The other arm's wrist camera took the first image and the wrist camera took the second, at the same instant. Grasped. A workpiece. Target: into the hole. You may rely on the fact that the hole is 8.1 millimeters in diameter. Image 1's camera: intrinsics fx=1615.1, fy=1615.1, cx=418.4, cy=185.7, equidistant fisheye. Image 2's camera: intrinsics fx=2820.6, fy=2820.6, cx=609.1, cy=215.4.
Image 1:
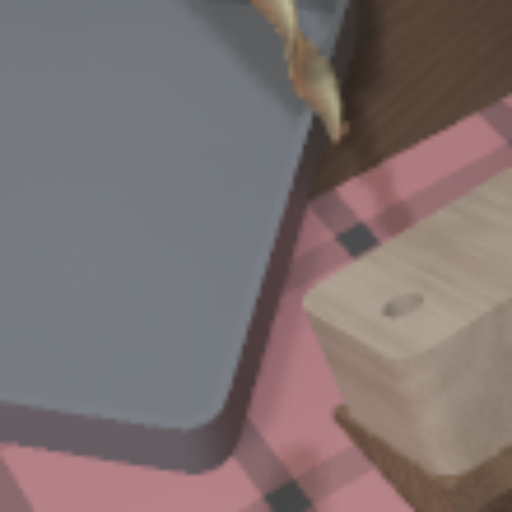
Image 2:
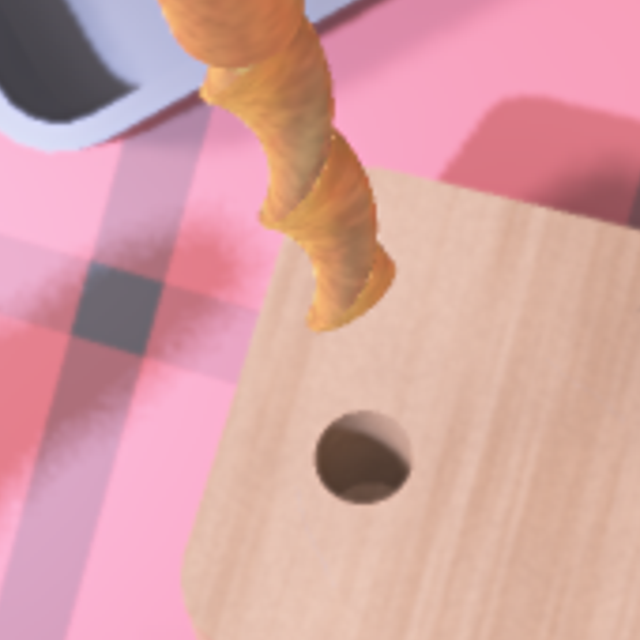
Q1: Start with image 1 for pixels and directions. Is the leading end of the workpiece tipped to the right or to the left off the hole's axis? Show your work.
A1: Leading end at (338, 130)
20 mm back along its center line: (292, 37)
If it were straight, that would be at (300, 31)
The difference has a component of 9.5 px to the left
At about 5.74 px/mm, that's 9.5 / 5.74 = 1.7 mm
Its tail end leans asin(1.7 / 20) = 5° that way, so its leading end points to the right
Final answer: right
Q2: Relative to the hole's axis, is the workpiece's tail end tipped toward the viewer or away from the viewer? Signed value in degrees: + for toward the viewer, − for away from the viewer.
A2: 4
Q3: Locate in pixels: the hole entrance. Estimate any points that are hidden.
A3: (403, 305)
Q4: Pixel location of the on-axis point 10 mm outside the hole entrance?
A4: (385, 261)
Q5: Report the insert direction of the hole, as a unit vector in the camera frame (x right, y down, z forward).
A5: [0.32, 0.85, 0.41]
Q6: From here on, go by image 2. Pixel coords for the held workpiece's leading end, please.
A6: (351, 295)
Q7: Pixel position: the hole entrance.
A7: (363, 457)
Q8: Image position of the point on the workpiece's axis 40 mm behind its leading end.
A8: (250, 43)
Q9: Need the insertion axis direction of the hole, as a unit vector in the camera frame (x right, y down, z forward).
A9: [-0.05, 0.39, 0.92]
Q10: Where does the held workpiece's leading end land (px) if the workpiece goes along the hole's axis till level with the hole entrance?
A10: (368, 462)
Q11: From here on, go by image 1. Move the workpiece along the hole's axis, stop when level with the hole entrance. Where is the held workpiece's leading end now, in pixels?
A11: (405, 304)
